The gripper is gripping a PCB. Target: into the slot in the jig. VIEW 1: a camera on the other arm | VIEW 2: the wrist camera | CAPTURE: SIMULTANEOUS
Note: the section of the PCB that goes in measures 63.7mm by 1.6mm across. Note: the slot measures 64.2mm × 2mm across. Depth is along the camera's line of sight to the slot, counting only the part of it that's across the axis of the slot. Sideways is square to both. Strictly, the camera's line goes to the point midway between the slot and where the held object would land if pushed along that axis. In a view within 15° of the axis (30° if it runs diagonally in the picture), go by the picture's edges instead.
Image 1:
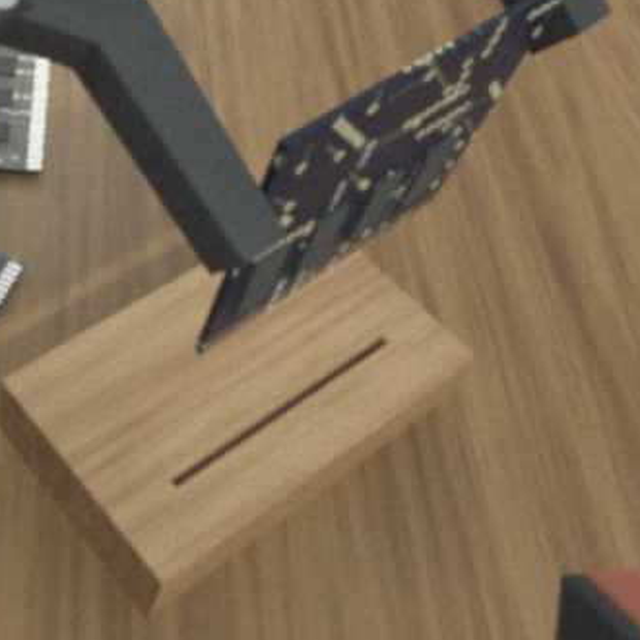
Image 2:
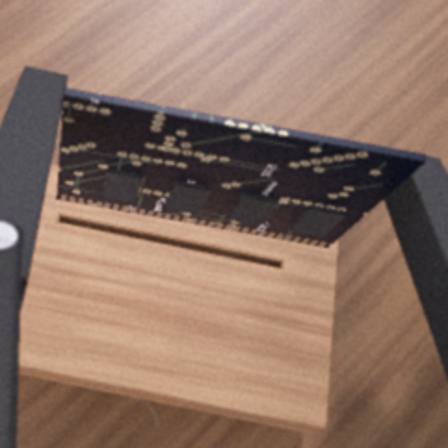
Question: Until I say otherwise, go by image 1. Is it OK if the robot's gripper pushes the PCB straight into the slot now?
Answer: No. Swing the PCB's tail end 2° to the left, pivoting on its leading end. Shift the PCB 5 mm to the right and 3 mm toward the viewer. Then slide it straight in.
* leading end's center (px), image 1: [320, 270]
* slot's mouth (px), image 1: [285, 406]
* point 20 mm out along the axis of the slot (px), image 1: [310, 356]
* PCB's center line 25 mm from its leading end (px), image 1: [368, 182]
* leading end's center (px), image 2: [193, 221]
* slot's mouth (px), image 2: [171, 241]
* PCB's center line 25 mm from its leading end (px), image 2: [214, 182]
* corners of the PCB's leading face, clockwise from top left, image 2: [62, 194], [323, 241], [323, 247], [60, 200]
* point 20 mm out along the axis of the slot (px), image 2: [182, 222]
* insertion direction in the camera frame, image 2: [-0.11, 0.45, 0.89]
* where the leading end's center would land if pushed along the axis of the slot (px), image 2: [167, 262]
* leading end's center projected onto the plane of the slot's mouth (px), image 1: [266, 386]
